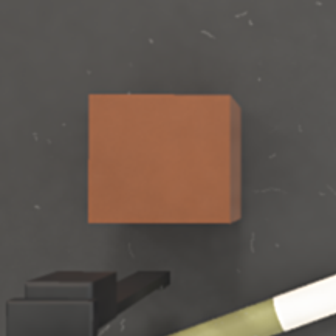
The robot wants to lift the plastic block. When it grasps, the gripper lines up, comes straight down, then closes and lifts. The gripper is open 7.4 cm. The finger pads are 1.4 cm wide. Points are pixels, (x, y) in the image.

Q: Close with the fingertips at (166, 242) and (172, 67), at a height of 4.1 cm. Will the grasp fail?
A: No.
